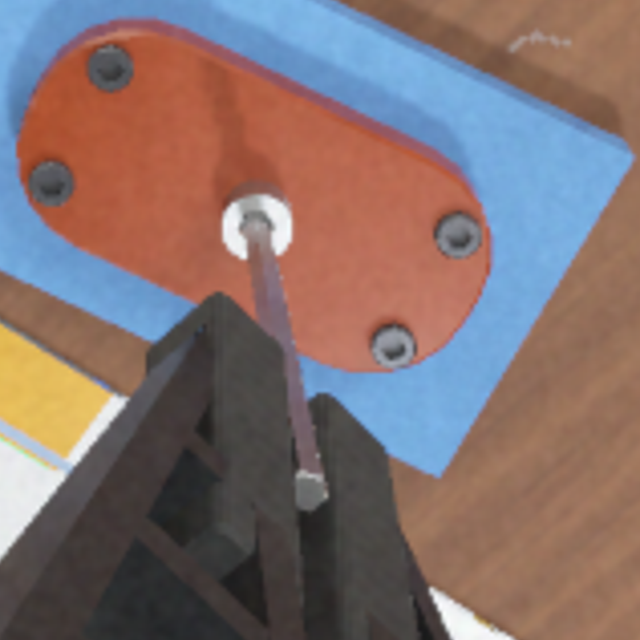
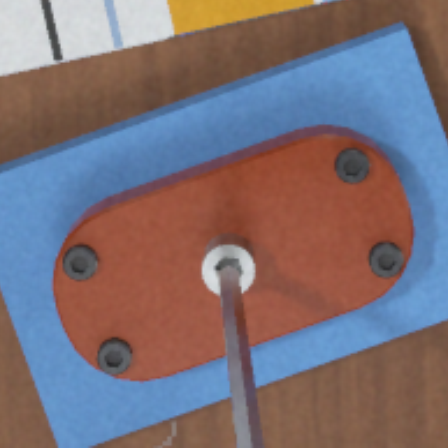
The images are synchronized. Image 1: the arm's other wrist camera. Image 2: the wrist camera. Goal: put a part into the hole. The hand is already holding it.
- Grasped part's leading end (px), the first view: [257, 233]
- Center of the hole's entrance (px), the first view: [257, 227]
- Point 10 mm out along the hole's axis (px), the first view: [260, 264]
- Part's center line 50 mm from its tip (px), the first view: [285, 384]
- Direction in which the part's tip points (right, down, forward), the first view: [0.09, -0.18, 0.98]
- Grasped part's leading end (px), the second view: [228, 275]
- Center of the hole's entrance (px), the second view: [228, 270]
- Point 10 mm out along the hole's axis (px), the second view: [226, 300]
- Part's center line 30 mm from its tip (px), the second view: [245, 407]
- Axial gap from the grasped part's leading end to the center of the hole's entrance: 1.8 mm
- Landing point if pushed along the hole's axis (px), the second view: [228, 270]
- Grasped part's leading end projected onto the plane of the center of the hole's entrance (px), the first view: [257, 227]
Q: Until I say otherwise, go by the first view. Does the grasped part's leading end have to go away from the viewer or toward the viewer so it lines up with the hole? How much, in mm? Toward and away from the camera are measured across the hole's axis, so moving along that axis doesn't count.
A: 0.0 mm
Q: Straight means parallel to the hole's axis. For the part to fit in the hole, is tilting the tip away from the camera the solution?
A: No
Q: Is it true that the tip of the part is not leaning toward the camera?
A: Yes
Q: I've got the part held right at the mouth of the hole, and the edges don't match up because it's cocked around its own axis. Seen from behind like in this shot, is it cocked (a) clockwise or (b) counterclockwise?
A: a
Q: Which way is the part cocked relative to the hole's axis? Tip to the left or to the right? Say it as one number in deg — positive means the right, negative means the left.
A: -1
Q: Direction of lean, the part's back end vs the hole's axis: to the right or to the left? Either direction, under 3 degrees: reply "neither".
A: neither
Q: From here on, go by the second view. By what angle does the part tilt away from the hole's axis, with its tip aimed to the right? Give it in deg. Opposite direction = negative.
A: -5
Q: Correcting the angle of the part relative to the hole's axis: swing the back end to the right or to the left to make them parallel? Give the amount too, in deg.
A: Left, 5 degrees
